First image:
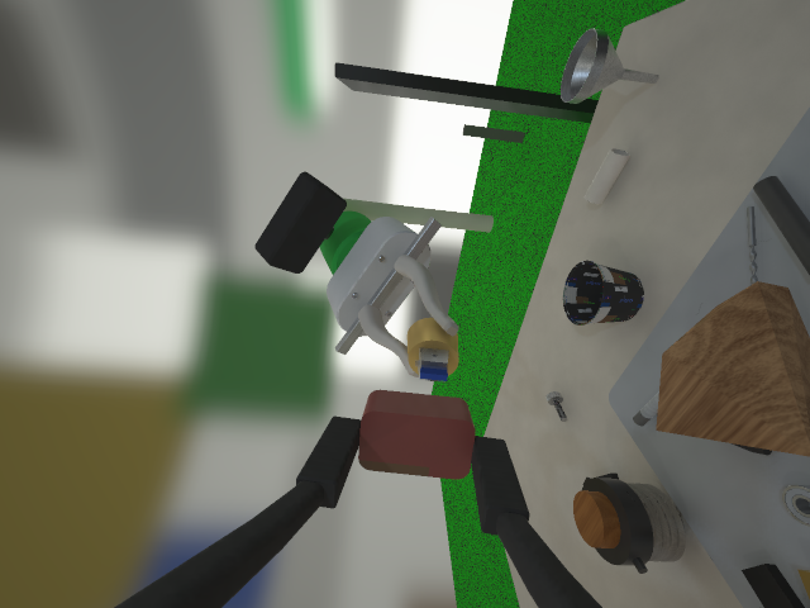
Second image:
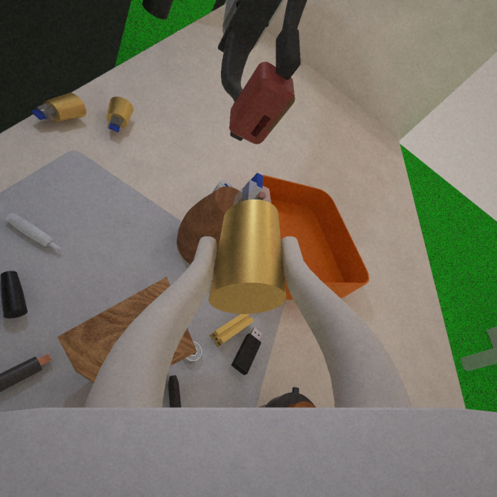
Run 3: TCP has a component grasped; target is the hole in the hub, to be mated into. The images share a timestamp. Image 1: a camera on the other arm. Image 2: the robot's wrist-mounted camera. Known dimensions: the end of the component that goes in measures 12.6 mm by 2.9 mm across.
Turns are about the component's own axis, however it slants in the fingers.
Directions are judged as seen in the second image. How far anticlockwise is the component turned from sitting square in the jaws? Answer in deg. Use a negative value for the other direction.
-31.8

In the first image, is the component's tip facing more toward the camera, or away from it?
toward
